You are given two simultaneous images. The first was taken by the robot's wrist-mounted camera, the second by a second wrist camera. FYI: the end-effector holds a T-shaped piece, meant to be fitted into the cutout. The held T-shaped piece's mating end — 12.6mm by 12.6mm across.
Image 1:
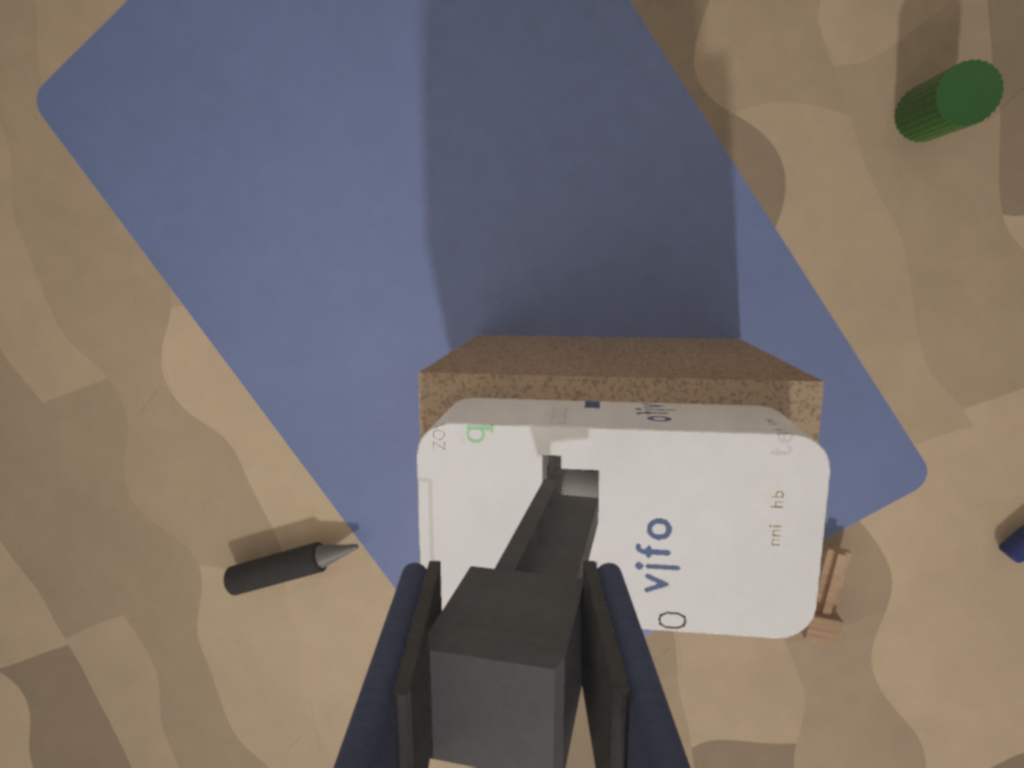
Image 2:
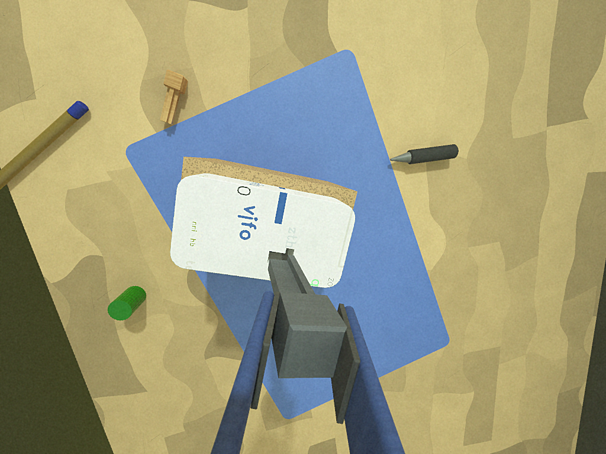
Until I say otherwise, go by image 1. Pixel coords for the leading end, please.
[571, 506]

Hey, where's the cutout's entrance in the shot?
[570, 483]

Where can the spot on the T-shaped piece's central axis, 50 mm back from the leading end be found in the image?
[523, 633]

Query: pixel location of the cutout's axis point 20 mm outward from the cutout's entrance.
[567, 515]

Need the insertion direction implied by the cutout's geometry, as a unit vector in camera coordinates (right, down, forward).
[0.12, -0.19, 0.97]

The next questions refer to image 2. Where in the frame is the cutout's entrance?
[280, 258]

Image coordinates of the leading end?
[280, 264]

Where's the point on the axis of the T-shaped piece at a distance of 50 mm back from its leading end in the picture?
[300, 319]

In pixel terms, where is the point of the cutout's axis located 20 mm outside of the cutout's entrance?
[281, 272]

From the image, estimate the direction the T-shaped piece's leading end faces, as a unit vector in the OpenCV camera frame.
[-0.23, -0.24, 0.94]

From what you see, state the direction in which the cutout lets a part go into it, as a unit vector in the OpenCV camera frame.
[-0.12, -0.22, 0.97]

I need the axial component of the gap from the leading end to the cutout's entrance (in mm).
12.3 mm

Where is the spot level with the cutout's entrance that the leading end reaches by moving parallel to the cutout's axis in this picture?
[279, 256]

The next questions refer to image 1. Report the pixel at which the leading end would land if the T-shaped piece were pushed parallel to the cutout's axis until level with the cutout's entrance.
[572, 487]

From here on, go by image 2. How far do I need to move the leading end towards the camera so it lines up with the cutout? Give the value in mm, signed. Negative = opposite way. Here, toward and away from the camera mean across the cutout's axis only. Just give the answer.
-1.3

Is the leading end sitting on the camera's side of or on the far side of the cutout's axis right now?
camera's side

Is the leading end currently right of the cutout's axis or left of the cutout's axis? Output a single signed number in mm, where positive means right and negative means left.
-0.3

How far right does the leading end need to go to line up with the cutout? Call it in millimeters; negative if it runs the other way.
0.3

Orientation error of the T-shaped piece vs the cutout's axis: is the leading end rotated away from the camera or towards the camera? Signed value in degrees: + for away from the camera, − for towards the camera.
-1

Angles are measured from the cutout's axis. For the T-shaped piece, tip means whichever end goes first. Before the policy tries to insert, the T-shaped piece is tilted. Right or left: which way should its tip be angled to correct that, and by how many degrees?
Right, 6 degrees

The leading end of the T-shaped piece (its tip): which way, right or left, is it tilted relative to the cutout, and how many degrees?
Left, 6°

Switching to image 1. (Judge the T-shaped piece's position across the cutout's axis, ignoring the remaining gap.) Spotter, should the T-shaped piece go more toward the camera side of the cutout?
Yes
